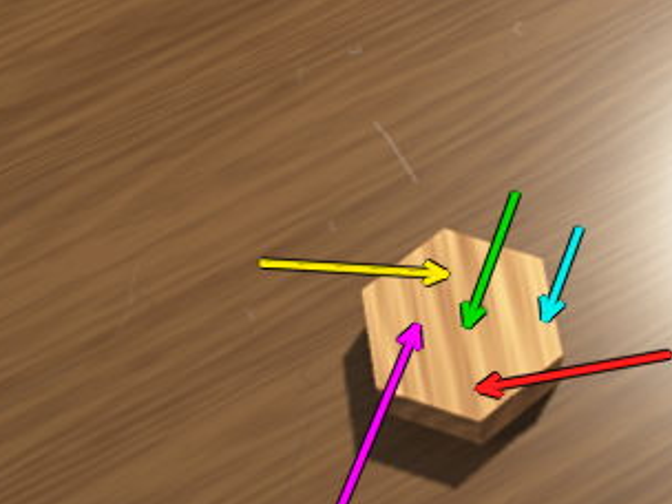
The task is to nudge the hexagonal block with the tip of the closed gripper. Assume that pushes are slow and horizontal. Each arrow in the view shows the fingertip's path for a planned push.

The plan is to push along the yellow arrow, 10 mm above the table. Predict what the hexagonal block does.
It slides, and turns clockwise by about 25° (seen from above).
